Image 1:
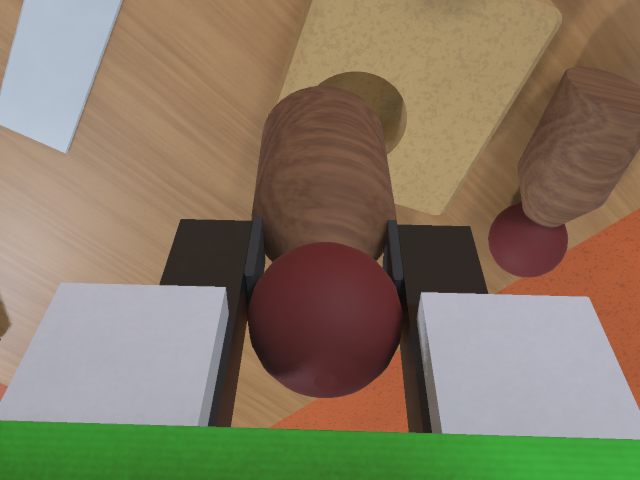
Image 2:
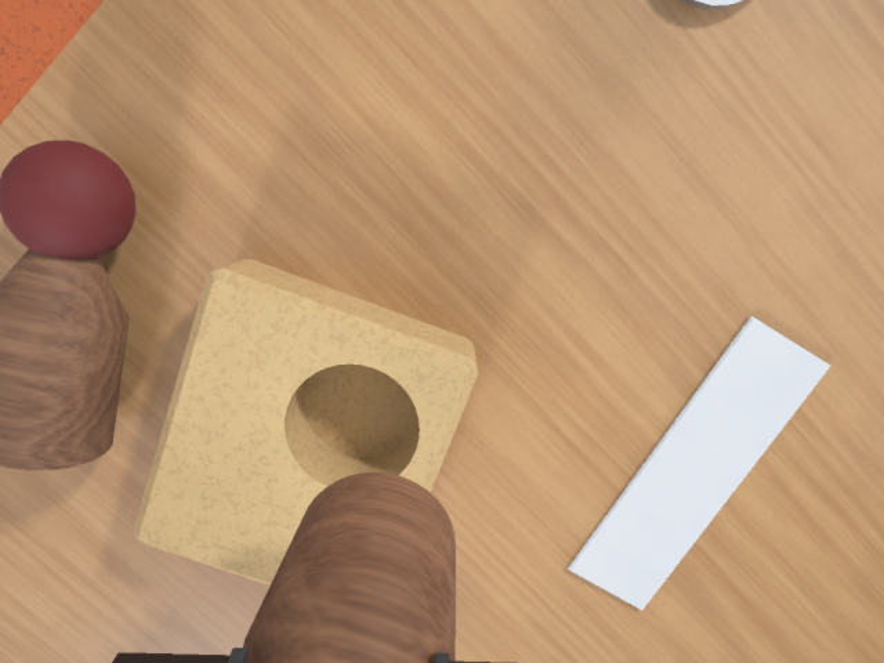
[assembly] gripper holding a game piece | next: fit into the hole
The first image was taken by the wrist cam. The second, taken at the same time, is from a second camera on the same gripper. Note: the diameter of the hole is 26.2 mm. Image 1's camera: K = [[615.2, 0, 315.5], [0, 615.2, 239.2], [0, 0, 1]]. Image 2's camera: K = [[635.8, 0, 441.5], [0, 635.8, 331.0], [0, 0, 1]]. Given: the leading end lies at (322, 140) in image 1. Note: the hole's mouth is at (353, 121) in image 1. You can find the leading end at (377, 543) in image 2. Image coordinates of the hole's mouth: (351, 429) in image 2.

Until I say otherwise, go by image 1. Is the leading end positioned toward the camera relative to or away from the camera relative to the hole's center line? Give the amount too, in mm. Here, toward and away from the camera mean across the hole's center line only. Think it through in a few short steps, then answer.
Image 1: leading end at (322, 140), hole at (353, 121)
Image 2: leading end at (377, 543), hole at (351, 429)
Let g be the gap along the axis, d the offset away from image 1's camera, and s the offset to the right in image 1
s ≈ -7.1 mm
In image 1 it looks 3.3 mm out along the axis: 0.48 g + 0.87 d + 0.04 s = 3.3
In image 2 it looks 15.3 mm out along the axis: 0.4 g - 0.84 d + 0.37 s = 15.3
Solving: g = 24.8 mm, d = -9.5 mm
So: 9.5 mm toward
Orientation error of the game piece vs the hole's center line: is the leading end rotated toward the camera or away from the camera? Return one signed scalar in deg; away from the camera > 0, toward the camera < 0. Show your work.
Leading end at (322, 140)
50 mm back along its center line: (325, 322)
If it were straight, that would be at (320, 319)
The difference has a component of 2.9 px away from the camera
At about 4.75 px/mm, that's 2.9 / 4.75 = 0.6 mm
Its back end leans asin(0.6 / 50) = 1° that way, so its leading end points toward the camera
So: -1
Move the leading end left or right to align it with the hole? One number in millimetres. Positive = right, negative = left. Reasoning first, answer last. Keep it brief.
Leading end at (322, 140), hole at (353, 121)
Gap along the axis ≈ 24.8 mm
Pushed straight in, it lands at (323, 86)
Its miss has a component of 29.6 px left
Scale that way ≈ 4.14 px/mm
Offset = 29.6 / 4.14 = 7.1 mm
So: 7.1
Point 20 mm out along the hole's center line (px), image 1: (356, 165)
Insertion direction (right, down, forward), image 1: [0.02, -0.64, 0.77]
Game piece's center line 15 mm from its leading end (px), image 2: (363, 603)
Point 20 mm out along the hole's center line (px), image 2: (333, 475)
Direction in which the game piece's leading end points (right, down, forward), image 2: [0.03, -0.21, 0.98]
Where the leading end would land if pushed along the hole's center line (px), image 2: (391, 474)
